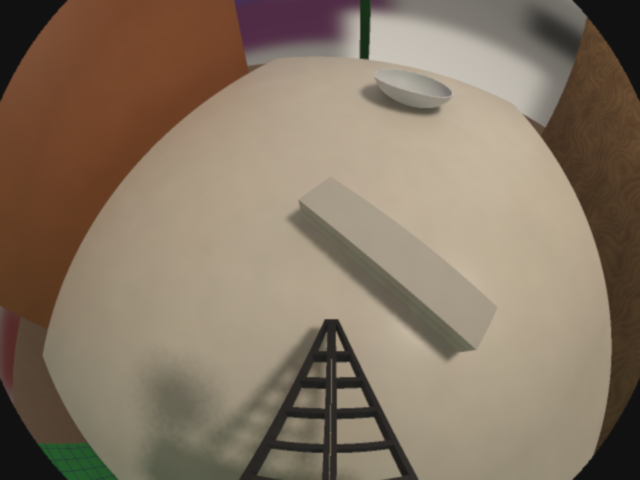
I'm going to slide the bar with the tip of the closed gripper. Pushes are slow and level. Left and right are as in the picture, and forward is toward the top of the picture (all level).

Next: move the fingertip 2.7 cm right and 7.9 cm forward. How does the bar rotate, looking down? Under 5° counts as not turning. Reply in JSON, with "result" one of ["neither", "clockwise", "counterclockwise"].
{"result": "clockwise"}

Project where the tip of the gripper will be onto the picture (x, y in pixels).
(366, 209)
